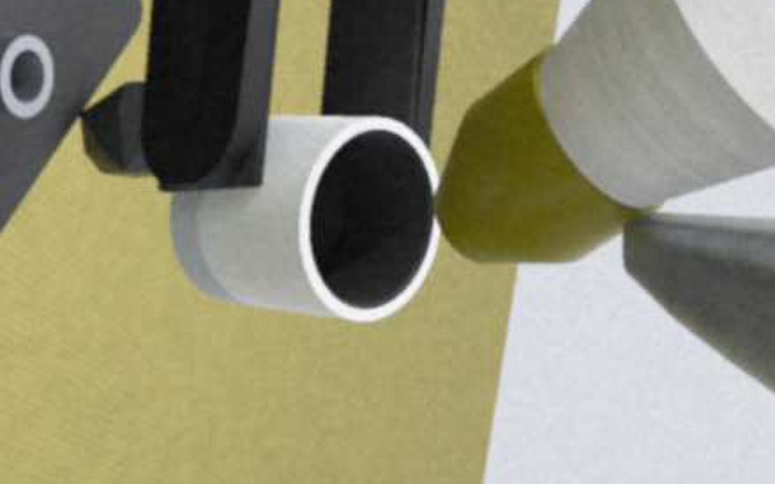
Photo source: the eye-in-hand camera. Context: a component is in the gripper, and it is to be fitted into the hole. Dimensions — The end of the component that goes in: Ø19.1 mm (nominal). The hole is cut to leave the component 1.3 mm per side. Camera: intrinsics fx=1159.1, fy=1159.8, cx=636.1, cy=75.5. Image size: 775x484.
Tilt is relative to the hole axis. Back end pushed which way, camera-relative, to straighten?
Away from the camera.
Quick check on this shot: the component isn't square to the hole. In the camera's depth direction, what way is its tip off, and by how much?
Away from the camera, 5°
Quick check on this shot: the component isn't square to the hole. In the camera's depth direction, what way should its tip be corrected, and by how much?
Toward the camera, 5°
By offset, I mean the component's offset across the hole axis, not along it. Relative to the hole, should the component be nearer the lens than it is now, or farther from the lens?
Farther
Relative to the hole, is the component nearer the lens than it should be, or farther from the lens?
Nearer
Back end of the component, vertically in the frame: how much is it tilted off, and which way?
31°, up
